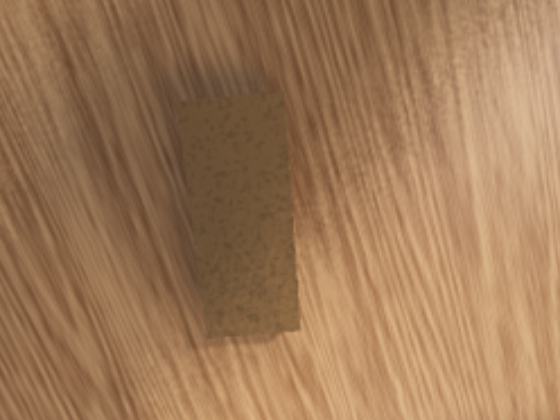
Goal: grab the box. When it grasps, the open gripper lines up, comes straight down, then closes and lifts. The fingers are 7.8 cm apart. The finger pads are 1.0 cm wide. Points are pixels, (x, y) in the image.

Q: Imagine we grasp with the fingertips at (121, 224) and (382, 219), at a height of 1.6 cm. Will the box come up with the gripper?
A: Yes.
